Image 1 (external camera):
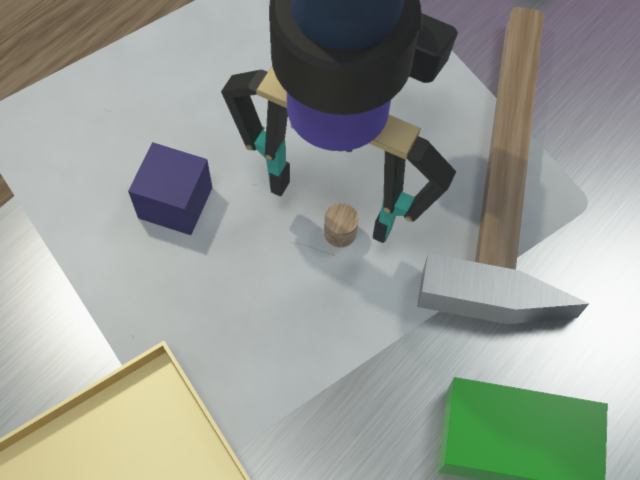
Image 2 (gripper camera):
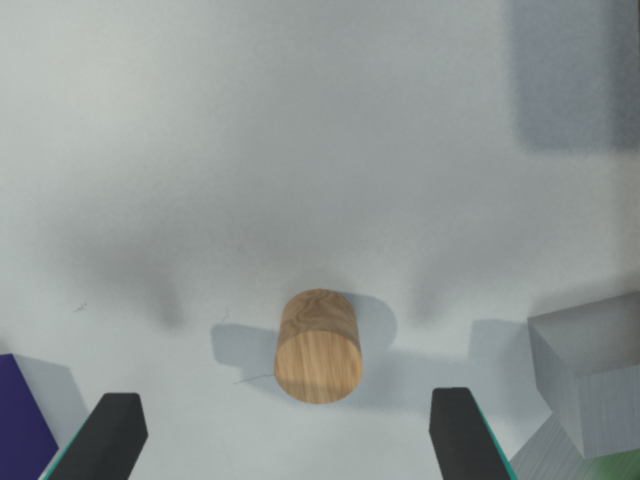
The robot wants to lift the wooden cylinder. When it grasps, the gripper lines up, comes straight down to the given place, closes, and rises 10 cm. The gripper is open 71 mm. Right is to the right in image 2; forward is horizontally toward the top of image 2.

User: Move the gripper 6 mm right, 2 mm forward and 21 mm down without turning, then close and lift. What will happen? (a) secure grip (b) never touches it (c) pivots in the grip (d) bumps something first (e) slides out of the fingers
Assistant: a

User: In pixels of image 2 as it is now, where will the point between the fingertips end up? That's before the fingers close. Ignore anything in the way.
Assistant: [311, 353]

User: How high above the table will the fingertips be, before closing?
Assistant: 15 mm
